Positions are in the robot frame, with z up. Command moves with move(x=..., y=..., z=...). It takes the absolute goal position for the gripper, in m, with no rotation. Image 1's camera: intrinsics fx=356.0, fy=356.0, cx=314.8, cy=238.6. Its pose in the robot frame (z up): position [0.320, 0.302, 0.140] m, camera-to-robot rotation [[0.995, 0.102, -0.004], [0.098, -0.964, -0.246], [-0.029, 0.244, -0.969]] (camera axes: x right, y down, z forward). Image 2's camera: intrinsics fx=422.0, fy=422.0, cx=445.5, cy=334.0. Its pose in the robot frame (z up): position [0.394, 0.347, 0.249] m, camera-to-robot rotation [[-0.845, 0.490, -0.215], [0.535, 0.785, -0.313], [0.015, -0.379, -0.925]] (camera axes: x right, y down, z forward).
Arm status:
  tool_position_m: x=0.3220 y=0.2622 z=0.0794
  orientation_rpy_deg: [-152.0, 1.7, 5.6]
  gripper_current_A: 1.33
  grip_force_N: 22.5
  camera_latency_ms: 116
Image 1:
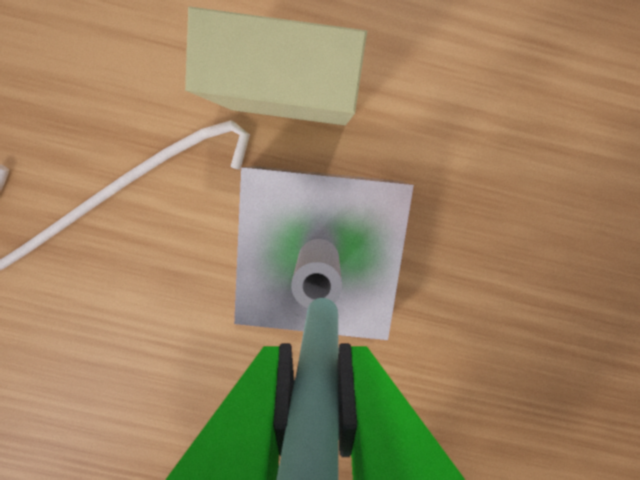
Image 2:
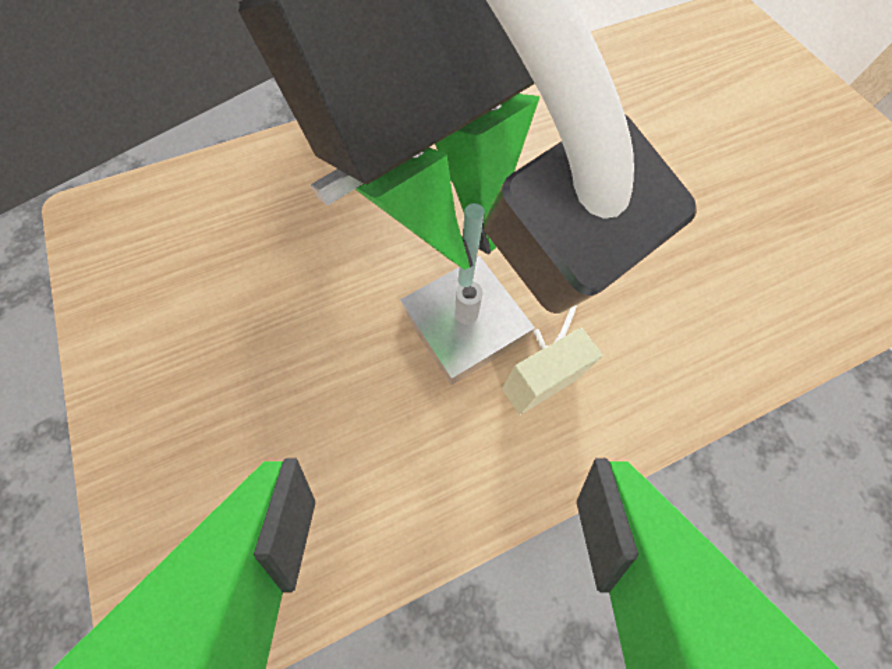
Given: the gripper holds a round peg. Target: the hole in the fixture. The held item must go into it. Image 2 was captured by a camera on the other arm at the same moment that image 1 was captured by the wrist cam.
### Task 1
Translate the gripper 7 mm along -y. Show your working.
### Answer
Now at x=0.3220 y=0.2622 z=0.0794
Move by x=0.0000 y=-0.0070 z=0.0000
x: 0.3220 + 0.0000 = 0.3220
y: 0.2622 - 0.0070 = 0.2552
z: 0.0794 + 0.0000 = 0.0794
Answer: move(x=0.3220, y=0.2552, z=0.0794)
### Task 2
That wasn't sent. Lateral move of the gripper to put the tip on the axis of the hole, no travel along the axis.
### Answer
move(x=0.3199, y=0.2643, z=0.0794)
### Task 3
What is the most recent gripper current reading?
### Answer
1.33 A
